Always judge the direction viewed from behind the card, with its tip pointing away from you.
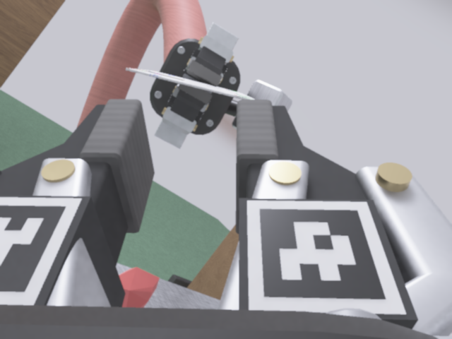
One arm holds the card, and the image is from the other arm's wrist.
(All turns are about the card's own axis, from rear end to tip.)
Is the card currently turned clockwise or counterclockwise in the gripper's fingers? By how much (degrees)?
clockwise, 15°
